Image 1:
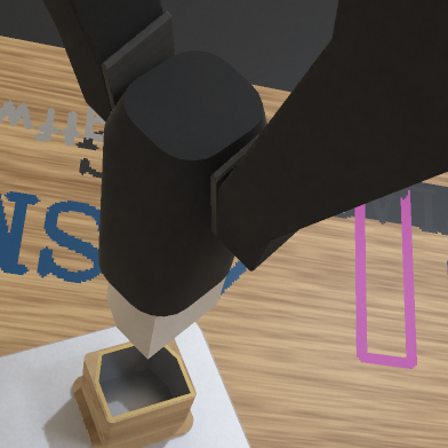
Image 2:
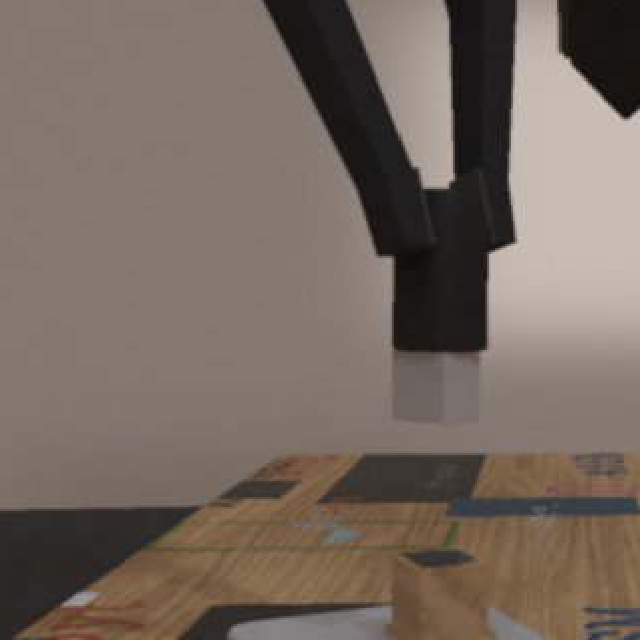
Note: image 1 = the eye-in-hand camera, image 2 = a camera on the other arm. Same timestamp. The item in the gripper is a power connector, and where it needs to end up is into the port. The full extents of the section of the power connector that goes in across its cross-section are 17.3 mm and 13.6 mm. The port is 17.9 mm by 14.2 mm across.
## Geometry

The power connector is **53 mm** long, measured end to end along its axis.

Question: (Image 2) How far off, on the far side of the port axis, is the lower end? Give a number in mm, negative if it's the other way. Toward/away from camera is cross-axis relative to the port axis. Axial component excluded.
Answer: 0.1
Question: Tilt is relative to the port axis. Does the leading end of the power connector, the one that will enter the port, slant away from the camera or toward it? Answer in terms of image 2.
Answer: toward
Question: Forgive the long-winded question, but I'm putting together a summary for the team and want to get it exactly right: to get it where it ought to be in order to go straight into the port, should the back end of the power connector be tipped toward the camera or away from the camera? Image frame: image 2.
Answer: Toward
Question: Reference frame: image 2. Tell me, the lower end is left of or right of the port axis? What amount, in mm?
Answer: right, 0.3 mm
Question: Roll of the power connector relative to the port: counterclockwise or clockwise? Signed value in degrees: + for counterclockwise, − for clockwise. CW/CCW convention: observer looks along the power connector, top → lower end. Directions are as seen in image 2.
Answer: 22
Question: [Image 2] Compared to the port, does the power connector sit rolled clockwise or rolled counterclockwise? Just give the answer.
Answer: counterclockwise
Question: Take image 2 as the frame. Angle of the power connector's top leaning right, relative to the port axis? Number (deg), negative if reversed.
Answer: 1
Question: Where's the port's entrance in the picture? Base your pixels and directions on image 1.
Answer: [140, 375]
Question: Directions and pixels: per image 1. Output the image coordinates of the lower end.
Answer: [157, 305]
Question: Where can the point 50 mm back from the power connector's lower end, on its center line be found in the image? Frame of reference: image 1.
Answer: [191, 118]
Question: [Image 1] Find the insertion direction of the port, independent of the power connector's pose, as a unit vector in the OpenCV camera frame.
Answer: [-0.22, 0.36, 0.90]
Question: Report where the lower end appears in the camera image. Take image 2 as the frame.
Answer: [439, 419]
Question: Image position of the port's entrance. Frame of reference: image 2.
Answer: [439, 558]
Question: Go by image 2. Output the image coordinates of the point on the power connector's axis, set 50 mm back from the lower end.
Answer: [441, 203]
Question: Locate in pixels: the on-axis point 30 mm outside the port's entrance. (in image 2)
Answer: [438, 429]
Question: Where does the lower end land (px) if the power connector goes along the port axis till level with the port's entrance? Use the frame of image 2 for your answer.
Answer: [440, 557]
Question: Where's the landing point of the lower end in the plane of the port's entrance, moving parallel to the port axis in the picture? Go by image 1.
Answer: [140, 374]
